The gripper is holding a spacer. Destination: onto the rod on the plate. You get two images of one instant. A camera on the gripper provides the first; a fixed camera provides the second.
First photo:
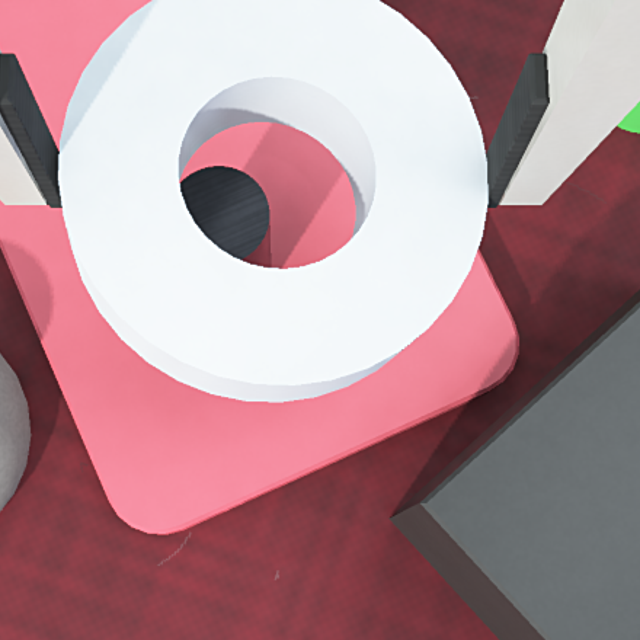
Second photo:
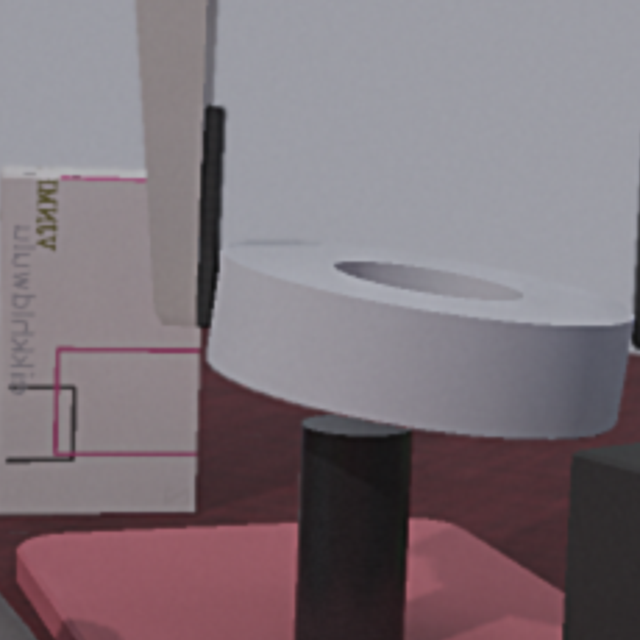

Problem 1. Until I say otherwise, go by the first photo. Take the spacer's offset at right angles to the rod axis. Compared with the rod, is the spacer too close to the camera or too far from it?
Too close
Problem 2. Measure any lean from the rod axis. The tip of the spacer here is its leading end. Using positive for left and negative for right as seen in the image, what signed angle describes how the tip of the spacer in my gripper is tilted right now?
7°
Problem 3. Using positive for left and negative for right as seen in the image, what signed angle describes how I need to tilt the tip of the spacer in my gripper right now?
-7°
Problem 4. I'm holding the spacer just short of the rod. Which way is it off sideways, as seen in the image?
Right.
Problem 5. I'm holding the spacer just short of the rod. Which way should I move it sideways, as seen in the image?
Left.
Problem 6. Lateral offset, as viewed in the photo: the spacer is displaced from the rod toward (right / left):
Right
